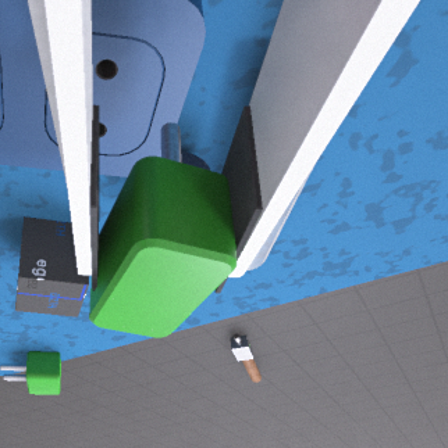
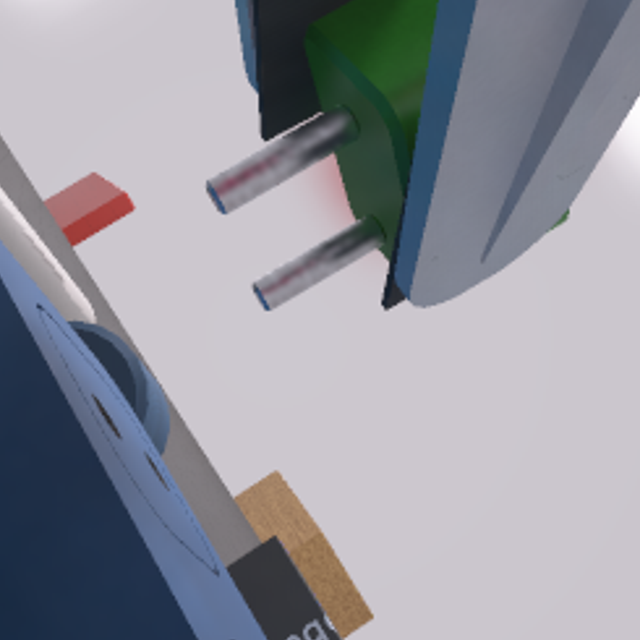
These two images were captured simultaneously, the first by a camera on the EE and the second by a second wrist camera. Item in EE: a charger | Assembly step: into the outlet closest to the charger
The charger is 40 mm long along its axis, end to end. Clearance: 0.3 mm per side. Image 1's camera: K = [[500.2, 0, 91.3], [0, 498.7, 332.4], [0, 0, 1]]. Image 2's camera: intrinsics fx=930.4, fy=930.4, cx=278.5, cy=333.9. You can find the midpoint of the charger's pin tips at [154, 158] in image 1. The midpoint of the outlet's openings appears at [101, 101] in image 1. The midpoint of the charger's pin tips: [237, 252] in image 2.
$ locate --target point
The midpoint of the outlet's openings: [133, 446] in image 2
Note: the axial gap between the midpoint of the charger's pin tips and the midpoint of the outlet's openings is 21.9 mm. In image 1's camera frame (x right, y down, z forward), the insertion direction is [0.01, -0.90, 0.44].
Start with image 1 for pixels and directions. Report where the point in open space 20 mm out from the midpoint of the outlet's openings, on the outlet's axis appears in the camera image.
[100, 157]

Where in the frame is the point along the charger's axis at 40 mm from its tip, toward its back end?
[155, 297]

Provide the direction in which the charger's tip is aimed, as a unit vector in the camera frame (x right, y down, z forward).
[0.05, -0.89, 0.46]

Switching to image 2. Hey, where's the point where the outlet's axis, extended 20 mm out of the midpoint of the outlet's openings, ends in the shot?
[283, 352]

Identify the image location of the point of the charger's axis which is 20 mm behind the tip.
[380, 169]

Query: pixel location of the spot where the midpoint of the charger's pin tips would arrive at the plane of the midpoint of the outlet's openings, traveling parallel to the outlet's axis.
[76, 351]

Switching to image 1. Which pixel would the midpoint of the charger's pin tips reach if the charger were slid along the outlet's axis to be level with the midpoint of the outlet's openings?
[150, 97]

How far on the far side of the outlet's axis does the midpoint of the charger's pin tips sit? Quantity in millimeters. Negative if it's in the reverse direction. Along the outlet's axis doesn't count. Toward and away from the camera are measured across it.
-0.5

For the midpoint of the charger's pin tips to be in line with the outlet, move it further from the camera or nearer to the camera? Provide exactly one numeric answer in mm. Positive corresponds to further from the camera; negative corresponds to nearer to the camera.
0.5

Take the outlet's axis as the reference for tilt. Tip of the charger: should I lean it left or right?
Left.

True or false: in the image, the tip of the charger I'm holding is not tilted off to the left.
True

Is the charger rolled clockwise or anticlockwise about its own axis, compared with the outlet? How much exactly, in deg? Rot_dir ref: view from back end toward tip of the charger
Clockwise, 10 degrees

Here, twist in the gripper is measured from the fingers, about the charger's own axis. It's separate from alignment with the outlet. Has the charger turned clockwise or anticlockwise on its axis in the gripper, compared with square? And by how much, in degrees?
Clockwise, 17 degrees

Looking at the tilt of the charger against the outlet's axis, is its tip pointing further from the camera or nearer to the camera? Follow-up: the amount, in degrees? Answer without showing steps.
Further, 1 degree
